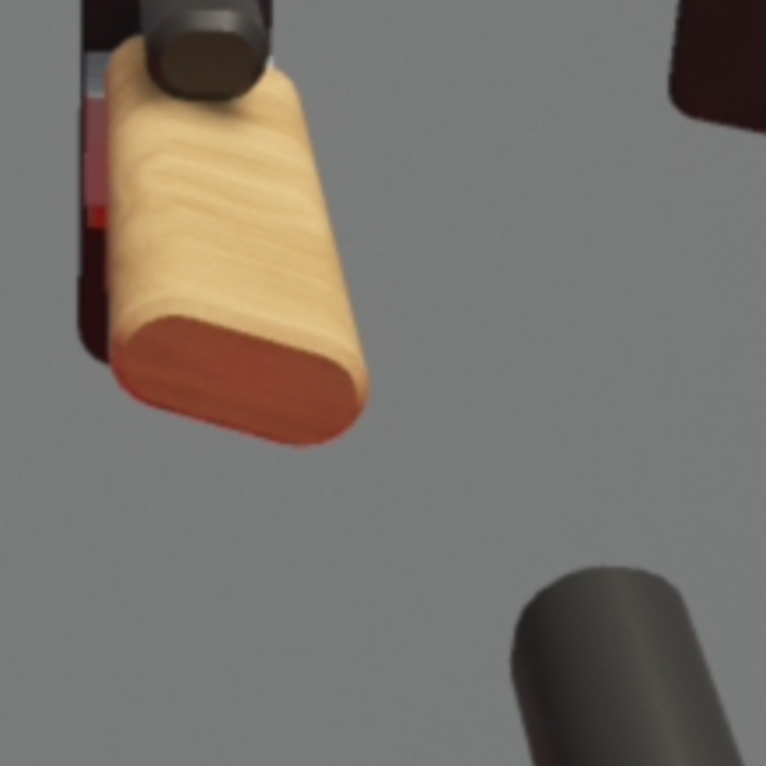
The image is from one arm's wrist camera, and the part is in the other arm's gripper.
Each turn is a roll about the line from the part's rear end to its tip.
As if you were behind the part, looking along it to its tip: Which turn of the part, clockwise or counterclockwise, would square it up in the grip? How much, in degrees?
18 degrees clockwise
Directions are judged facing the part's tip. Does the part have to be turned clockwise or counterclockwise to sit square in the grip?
counterclockwise
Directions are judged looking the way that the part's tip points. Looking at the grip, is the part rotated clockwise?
no
